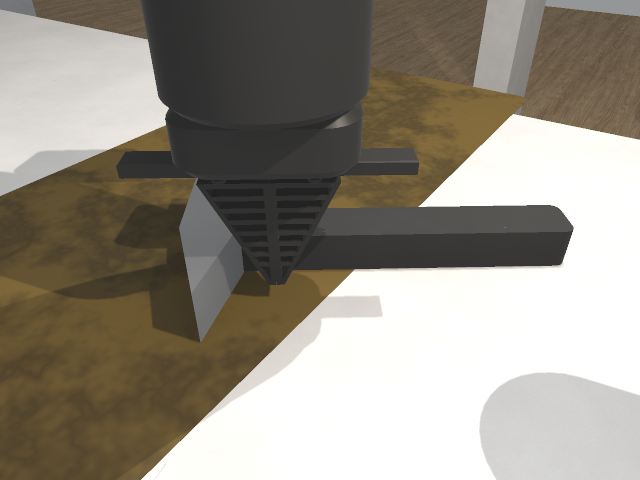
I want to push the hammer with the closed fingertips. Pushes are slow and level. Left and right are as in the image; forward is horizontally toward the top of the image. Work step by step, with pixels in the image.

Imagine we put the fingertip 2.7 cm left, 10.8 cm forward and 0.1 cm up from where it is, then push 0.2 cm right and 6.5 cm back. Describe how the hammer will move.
Center of mass: (234, 231)
Path: (244, 165) to (232, 224)
Looking along the push, its line passes 0.2 cm right of the center of mass.
That leaves almost no lever to turn it.
Answer: It slides along with almost no turn.
